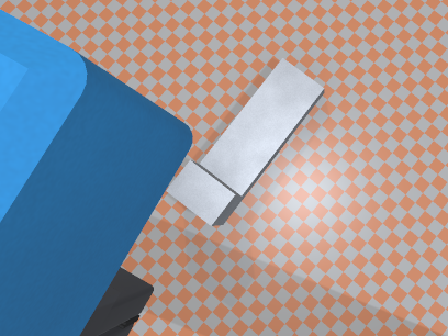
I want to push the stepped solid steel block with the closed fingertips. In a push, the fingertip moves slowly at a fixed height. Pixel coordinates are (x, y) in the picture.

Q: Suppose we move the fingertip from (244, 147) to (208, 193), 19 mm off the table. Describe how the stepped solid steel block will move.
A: It slides along with almost no turn.
